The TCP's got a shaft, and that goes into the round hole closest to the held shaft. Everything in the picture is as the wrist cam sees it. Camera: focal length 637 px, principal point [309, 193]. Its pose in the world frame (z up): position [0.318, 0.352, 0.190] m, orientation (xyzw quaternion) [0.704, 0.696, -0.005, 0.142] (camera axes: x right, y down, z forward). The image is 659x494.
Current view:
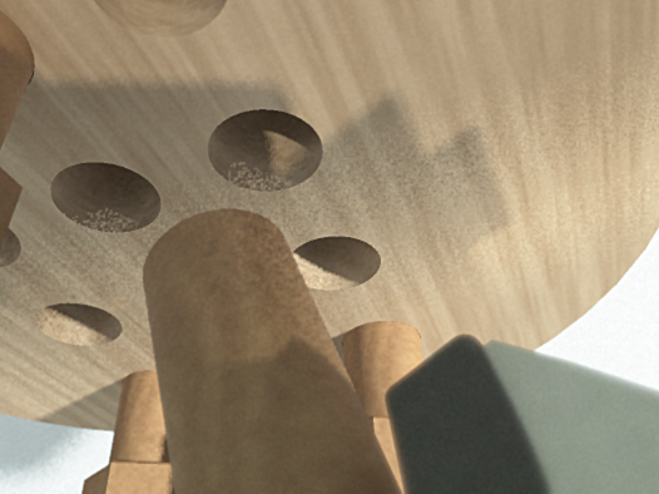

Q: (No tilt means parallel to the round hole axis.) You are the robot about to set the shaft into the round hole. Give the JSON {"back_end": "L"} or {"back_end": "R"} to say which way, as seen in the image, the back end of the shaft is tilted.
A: {"back_end": "R"}
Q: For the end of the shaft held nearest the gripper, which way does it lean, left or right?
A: right
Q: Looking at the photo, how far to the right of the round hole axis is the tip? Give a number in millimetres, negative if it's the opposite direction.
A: -5.1
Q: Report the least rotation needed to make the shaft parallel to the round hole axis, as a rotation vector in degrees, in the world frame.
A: [13, 10, -13]
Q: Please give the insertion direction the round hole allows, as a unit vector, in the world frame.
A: [-0.61, -0.17, -0.78]
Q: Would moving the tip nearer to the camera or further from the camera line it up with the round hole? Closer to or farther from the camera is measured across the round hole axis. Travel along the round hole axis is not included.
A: further
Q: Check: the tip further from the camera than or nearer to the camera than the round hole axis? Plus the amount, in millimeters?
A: 5.3 mm nearer
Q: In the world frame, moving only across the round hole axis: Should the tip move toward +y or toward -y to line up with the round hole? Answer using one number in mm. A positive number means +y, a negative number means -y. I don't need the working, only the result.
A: 3.5
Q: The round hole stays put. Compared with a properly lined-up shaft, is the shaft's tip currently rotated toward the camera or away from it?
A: The tip is rotated 15.4° away from the camera.
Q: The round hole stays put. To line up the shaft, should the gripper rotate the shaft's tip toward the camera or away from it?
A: Rotate the tip 15.4° toward the camera.
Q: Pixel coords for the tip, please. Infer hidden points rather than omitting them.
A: [214, 257]
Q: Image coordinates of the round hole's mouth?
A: [265, 153]
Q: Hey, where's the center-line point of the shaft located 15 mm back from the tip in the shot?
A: [248, 368]
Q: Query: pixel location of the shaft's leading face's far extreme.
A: [217, 296]
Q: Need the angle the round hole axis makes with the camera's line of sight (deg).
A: 44.9
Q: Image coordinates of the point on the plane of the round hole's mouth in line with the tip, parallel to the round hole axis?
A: [227, 120]
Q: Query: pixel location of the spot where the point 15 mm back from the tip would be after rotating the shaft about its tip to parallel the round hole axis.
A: [202, 398]
